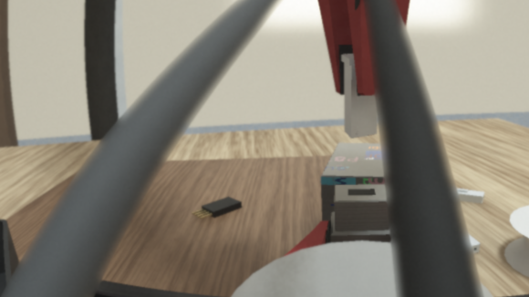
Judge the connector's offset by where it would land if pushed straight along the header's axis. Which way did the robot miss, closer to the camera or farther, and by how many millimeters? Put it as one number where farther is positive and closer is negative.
-5.0 mm

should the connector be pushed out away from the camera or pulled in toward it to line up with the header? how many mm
pushed out away from the camera, 5.0 mm

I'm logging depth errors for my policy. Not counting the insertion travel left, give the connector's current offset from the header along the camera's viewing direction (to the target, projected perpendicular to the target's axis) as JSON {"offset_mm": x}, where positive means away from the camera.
{"offset_mm": -5.0}

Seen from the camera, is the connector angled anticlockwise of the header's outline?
Yes

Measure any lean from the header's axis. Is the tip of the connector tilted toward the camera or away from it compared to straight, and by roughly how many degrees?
Away from the camera, 11°

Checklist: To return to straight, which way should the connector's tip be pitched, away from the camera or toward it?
The tip should be pitched 11° toward the camera.

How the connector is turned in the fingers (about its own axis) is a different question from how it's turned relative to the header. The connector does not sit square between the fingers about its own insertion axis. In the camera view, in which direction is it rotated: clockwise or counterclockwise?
Clockwise

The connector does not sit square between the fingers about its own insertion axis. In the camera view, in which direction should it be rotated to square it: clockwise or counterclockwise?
Counterclockwise

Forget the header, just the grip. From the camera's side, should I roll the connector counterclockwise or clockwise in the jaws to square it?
counterclockwise
